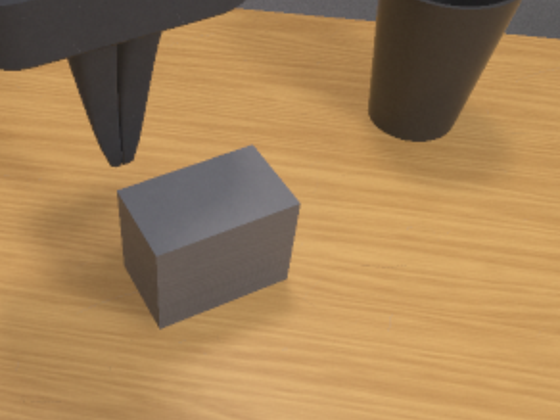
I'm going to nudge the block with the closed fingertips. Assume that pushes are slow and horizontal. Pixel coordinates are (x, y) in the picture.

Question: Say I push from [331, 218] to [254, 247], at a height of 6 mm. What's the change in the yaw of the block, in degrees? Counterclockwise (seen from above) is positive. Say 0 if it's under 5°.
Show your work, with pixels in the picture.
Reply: In the picture, it goes mostly left.
The center of mass is at [206, 236]. Projected to the push's height, it's at [205, 266].
The push's line passes through the center of mass.
Pushing left, through the center of mass, slides it with almost no turn.
Answer: 0
